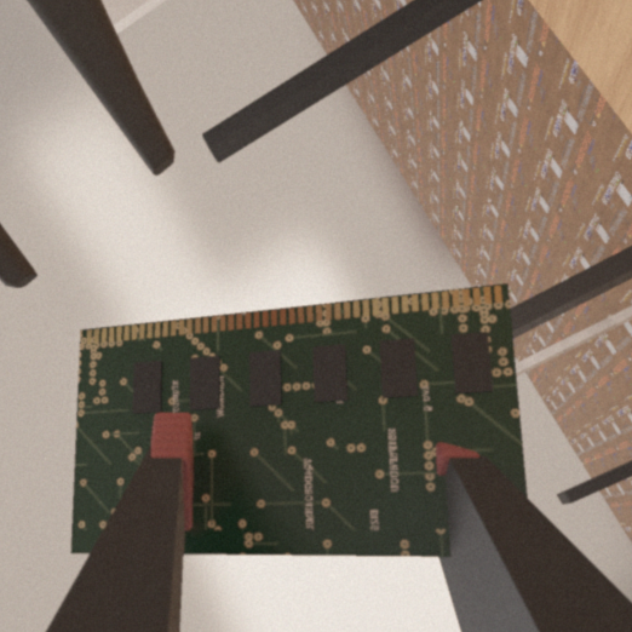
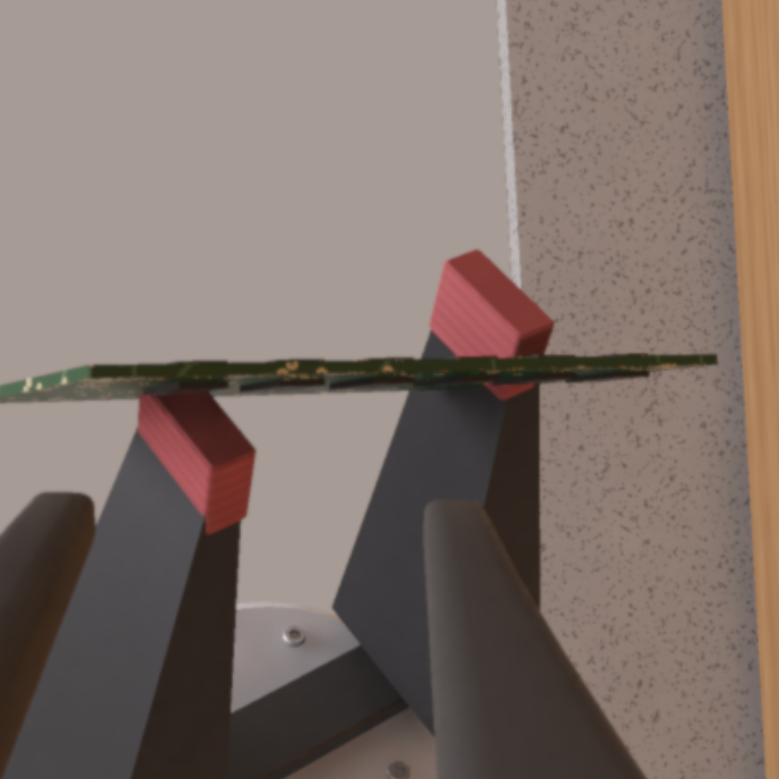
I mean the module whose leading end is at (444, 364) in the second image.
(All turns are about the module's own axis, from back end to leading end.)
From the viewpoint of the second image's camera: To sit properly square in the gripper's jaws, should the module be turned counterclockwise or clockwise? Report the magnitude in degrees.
18 deg counterclockwise

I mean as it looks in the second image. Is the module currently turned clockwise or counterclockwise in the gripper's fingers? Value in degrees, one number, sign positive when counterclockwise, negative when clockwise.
-18
